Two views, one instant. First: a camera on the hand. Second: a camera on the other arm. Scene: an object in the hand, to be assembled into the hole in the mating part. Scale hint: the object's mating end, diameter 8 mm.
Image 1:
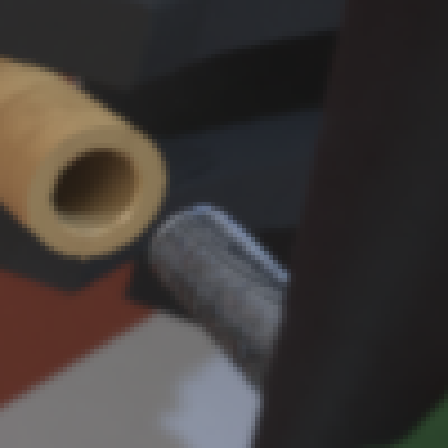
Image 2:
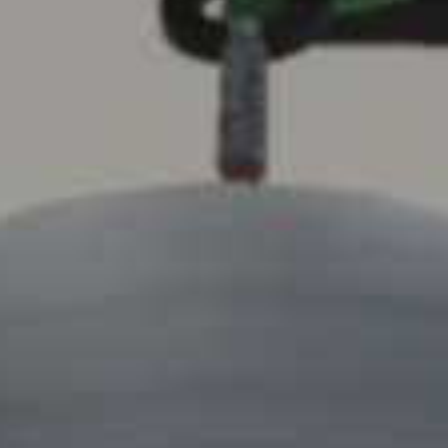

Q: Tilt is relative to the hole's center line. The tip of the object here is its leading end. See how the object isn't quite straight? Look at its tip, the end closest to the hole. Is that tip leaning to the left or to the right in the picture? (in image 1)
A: Right

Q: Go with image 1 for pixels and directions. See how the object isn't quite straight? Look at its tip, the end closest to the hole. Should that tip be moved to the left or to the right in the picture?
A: Left

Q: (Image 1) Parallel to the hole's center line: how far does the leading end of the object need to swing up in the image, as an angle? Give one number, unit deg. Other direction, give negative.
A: -1

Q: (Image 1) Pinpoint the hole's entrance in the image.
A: (95, 192)

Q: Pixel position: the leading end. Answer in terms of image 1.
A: (193, 246)

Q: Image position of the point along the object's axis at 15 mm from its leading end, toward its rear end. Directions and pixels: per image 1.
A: (248, 306)

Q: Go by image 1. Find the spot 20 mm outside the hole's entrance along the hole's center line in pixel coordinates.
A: (175, 257)

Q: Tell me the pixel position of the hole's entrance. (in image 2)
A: (229, 285)

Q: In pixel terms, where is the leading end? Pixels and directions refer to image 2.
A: (242, 170)

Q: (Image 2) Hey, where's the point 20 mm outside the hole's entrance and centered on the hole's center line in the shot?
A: (235, 175)

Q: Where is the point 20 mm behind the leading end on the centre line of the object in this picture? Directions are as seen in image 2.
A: (244, 87)

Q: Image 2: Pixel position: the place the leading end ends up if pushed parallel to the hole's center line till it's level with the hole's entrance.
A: (237, 279)

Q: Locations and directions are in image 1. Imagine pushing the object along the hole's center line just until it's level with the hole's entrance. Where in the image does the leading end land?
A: (112, 182)
